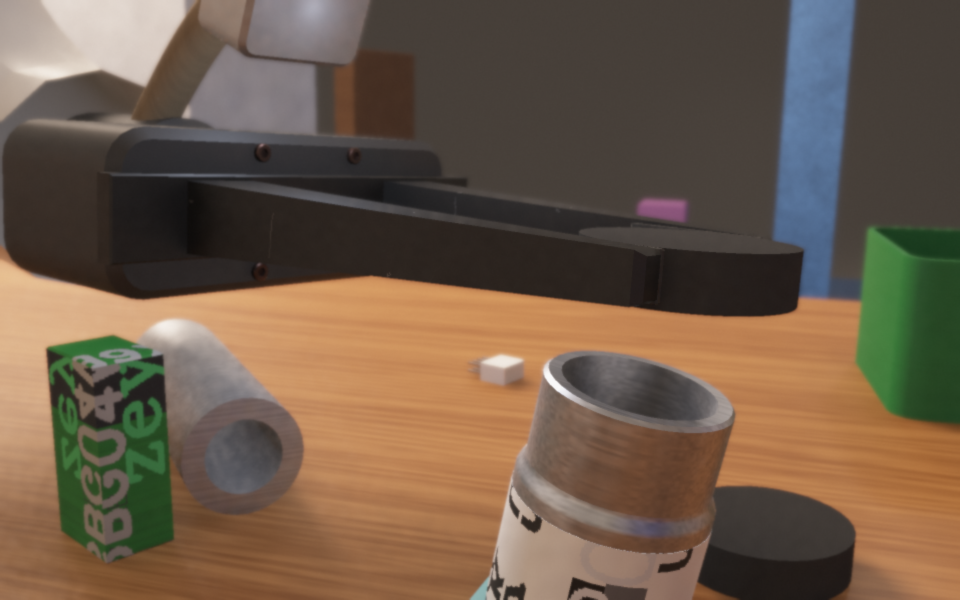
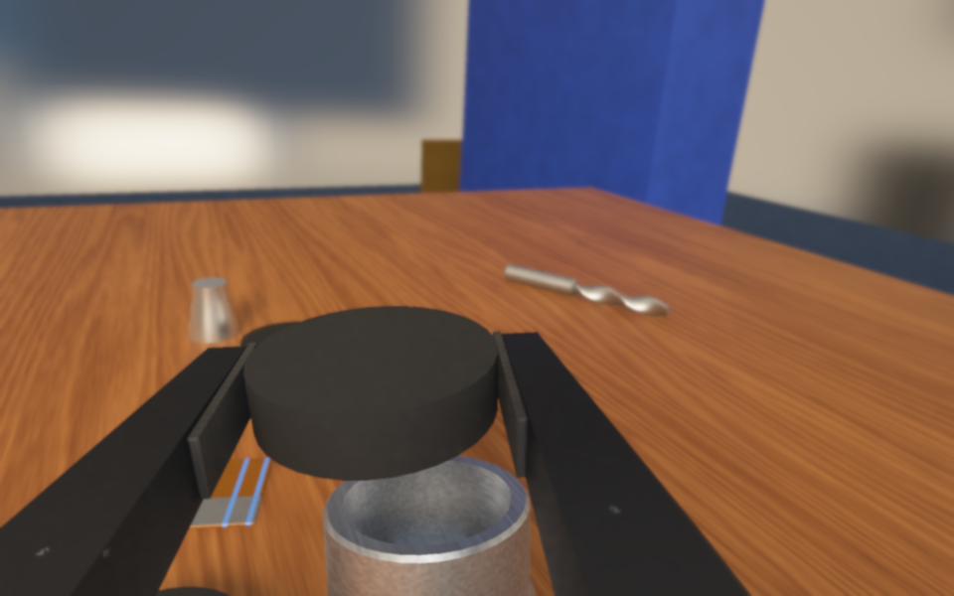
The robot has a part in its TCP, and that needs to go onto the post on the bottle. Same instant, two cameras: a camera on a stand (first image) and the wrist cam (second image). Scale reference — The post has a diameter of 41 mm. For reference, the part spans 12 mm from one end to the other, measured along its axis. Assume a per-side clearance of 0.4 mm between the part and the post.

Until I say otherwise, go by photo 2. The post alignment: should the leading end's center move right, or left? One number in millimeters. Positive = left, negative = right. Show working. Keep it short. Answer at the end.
Leading end at (379, 406), post at (427, 497)
Gap along the axis ≈ 19.2 mm
Pushed straight on, it lands at (383, 498)
Its miss has a component of 44.3 px left
Scale that way ≈ 5.05 px/mm
Offset = 44.3 / 5.05 = 8.8 mm
=> -8.8

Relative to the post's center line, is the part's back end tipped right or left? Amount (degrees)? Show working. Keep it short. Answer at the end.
Leading end at (379, 406)
10 mm back along its center line: (375, 360)
If it were straight, that would be at (377, 357)
The difference has a component of 1.3 px left
At about 5.34 px/mm, that's 1.3 / 5.34 = 0.2 mm
Its back end leans asin(0.2 / 10) = 1° that way, so its leading end points right
=> Left, 1°

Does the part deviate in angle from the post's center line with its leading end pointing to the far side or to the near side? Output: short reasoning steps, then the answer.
If it were straight, the part would be seen about 70° from end-on
It's seen about 60° from end-on
Its back end leans 70 - 60 = 10° to the near side, so its leading end points to the far side
=> Far side

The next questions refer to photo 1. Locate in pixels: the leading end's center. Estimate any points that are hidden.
(683, 296)

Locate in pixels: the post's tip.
(639, 385)

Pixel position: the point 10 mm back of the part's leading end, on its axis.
(688, 249)

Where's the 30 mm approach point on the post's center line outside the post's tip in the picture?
(674, 249)

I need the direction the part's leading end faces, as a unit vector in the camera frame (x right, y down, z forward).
[-0.06, 0.98, 0.17]

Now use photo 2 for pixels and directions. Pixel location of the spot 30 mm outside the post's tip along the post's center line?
(423, 352)

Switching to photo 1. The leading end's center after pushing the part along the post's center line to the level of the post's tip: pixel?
(662, 379)
